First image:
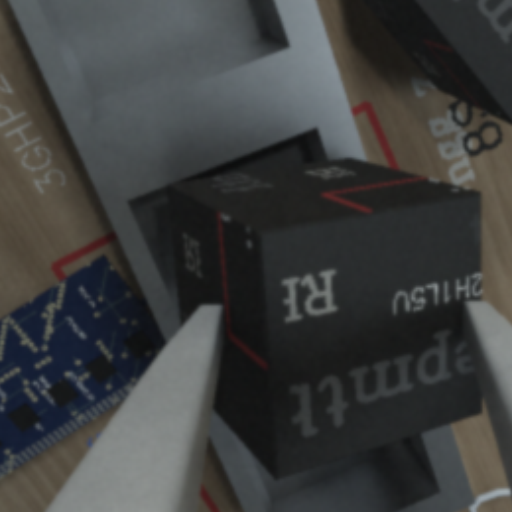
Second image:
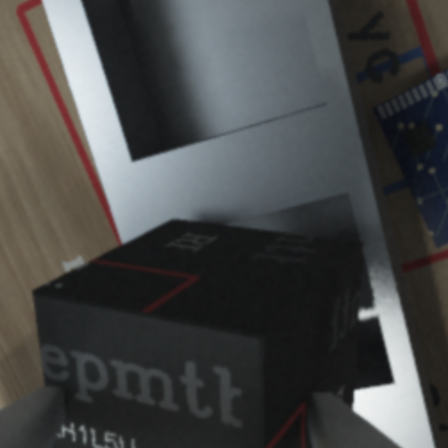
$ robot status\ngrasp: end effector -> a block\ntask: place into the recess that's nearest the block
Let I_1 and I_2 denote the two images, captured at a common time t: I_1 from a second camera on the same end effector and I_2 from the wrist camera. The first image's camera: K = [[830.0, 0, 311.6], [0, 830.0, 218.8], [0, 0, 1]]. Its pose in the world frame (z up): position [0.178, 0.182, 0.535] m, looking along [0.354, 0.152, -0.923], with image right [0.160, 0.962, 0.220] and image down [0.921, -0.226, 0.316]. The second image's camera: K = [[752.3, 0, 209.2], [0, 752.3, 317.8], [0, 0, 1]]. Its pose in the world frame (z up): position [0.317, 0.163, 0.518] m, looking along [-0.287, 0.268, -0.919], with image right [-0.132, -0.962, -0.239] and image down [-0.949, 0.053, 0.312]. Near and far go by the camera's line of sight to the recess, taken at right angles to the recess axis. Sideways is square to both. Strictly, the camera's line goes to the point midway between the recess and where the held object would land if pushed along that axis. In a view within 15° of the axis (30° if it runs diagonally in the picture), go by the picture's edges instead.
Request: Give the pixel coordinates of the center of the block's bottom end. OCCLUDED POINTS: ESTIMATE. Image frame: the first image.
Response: (269, 265)
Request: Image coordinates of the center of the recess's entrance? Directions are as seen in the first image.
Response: (257, 251)
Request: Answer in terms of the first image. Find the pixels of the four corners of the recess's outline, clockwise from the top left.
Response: (126, 200), (317, 126), (374, 296), (201, 367)
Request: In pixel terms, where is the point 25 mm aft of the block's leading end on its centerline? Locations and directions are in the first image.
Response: (314, 292)
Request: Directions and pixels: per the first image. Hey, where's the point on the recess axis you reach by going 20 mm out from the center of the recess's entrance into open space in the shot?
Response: (270, 280)
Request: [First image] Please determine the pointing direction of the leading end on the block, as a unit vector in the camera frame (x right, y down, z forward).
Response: [-0.45, -0.19, 0.87]
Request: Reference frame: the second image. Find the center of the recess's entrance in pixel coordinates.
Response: (275, 312)
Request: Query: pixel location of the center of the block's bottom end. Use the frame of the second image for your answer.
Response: (263, 323)
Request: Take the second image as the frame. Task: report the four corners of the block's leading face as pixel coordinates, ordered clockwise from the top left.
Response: (176, 220), (361, 243), (351, 428), (184, 387)
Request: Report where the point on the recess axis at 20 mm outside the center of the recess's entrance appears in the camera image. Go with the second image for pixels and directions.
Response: (261, 338)
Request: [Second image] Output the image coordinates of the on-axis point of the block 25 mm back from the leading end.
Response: (216, 365)
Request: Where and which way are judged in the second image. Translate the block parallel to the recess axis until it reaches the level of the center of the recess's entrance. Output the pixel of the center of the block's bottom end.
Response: (270, 311)
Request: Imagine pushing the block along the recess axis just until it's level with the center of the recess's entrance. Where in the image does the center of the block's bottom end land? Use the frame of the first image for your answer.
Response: (262, 251)
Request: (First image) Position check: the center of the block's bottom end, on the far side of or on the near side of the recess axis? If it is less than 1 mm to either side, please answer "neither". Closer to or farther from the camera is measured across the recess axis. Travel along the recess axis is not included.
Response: neither
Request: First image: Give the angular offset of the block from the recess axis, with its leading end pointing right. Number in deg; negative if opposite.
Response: -15
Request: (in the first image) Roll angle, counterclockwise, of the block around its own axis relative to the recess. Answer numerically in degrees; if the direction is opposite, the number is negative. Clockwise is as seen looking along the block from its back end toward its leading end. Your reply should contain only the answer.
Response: -17
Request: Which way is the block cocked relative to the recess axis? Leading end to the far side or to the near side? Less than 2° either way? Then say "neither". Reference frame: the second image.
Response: Near side
